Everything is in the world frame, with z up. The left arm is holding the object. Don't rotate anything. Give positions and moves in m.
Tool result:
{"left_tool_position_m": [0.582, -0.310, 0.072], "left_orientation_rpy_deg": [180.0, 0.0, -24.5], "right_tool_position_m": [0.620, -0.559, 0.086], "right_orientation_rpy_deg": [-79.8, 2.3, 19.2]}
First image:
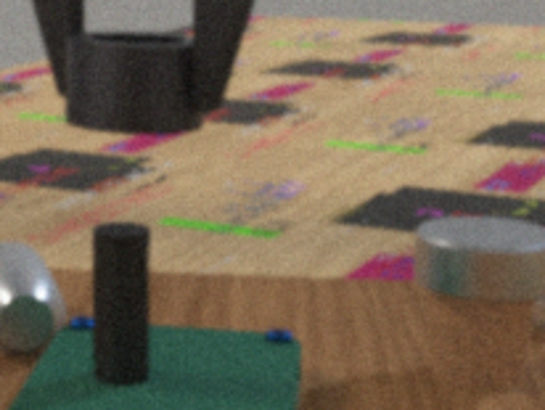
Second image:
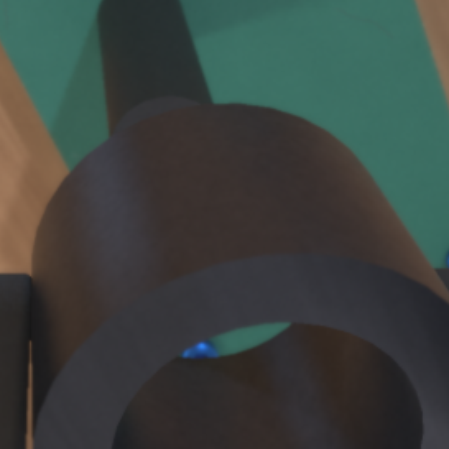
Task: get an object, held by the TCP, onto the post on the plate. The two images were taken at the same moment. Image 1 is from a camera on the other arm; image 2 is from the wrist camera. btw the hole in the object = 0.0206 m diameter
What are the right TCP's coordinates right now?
[0.620, -0.559, 0.086]
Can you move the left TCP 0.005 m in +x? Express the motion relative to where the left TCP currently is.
[0.005, 0.000, 0.000]
